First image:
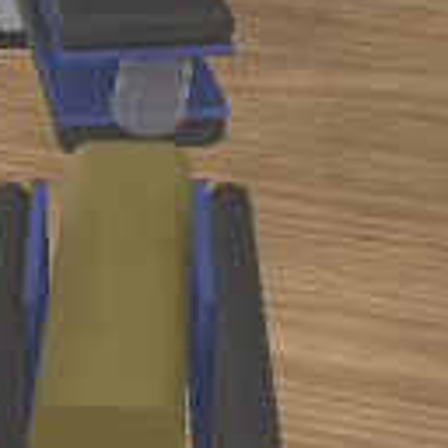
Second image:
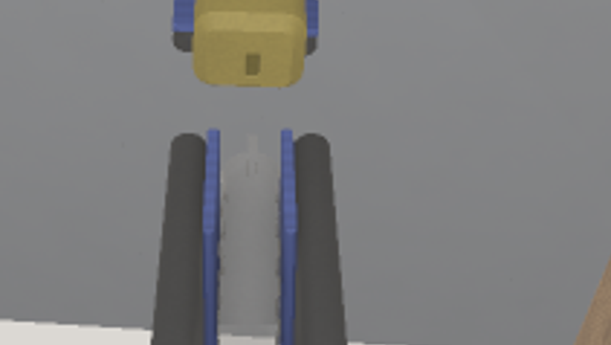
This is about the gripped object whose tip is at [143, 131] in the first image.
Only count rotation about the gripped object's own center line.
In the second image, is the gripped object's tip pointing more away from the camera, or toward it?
away
